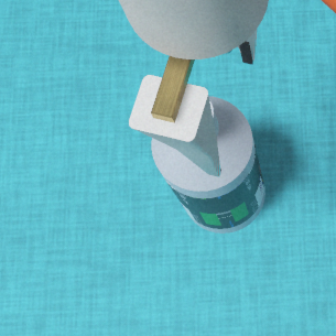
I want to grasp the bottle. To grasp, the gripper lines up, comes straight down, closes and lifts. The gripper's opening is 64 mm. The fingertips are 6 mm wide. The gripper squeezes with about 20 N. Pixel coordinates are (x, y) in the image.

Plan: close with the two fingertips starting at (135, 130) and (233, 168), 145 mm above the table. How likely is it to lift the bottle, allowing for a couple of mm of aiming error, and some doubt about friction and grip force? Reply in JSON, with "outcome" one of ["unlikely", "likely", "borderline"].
{"outcome": "unlikely"}
